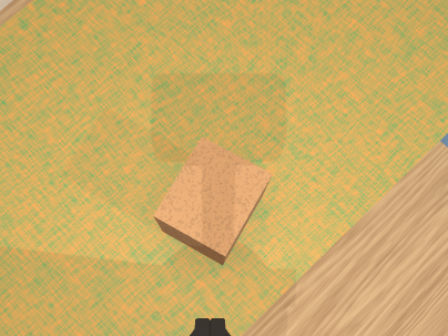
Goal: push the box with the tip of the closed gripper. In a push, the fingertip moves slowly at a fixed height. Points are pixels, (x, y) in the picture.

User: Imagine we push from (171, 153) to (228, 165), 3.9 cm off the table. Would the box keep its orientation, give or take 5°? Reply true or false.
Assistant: false

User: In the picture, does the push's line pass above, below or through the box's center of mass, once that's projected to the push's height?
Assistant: Above it

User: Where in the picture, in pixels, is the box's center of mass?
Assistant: (213, 205)

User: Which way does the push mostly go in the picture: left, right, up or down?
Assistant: right
